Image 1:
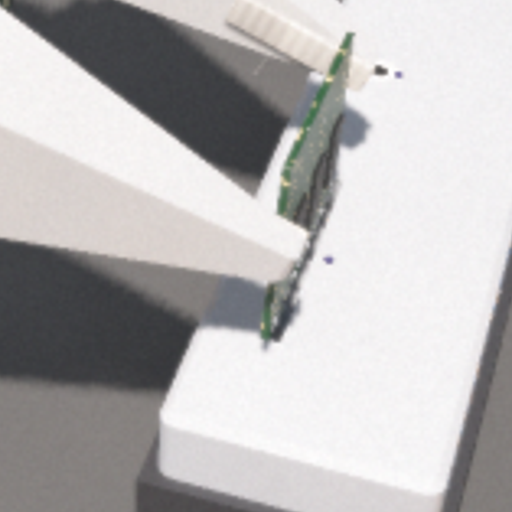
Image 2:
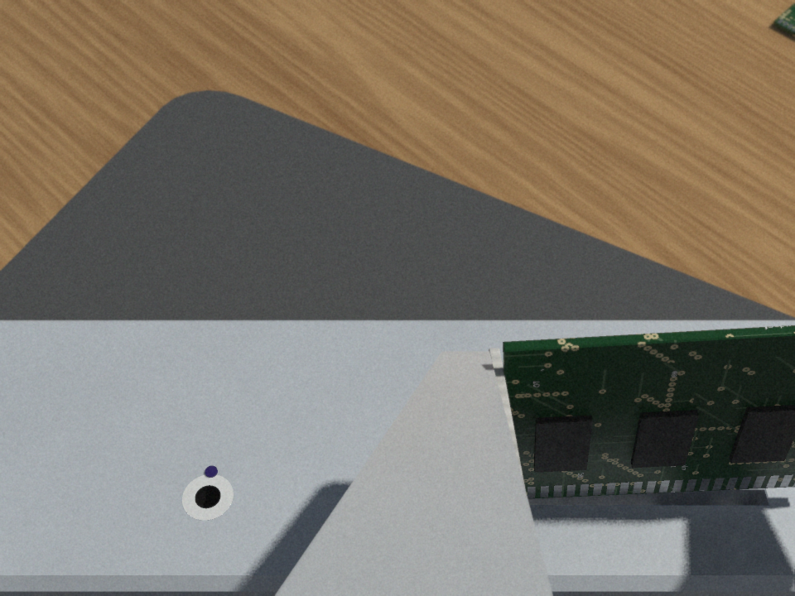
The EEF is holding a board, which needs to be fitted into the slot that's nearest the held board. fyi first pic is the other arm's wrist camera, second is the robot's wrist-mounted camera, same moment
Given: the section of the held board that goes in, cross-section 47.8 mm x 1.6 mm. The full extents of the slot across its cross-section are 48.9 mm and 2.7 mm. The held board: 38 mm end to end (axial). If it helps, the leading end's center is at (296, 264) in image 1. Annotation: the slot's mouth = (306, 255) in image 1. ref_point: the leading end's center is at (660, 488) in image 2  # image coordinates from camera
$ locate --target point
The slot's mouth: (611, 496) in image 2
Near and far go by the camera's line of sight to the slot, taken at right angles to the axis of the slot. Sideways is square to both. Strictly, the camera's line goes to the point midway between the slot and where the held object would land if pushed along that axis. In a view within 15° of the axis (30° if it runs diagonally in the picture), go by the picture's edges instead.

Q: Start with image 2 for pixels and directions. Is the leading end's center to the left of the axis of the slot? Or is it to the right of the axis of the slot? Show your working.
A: Leading end at (660, 488), slot at (611, 496)
Gap along the axis ≈ 3.5 mm
Pushed straight in, it lands at (655, 499)
Its miss has a component of 42.2 px right
Scale that way ≈ 6.7 px/mm
Offset = 42.2 / 6.7 = 6.3 mm
Answer: right
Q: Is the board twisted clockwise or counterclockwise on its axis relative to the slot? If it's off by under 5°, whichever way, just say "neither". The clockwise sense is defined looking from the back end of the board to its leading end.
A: neither
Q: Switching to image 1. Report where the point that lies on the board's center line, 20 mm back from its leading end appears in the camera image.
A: (308, 179)
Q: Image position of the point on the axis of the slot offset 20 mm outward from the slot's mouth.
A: (315, 177)
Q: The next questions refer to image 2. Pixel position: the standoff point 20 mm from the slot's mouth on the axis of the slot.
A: (636, 428)
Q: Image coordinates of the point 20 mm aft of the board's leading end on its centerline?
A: (678, 417)
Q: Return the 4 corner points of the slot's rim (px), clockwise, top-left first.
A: (455, 489), (764, 489), (769, 504), (455, 504)
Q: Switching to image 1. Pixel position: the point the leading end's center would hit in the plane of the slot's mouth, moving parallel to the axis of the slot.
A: (295, 278)
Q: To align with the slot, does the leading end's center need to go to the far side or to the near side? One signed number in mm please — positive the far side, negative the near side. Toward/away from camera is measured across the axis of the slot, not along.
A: 6.7
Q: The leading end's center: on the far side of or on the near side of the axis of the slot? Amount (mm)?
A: 6.7 mm to the near side
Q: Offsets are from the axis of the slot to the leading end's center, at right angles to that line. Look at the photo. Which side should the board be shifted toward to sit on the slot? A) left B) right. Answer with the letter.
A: B
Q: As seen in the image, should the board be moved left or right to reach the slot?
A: Right
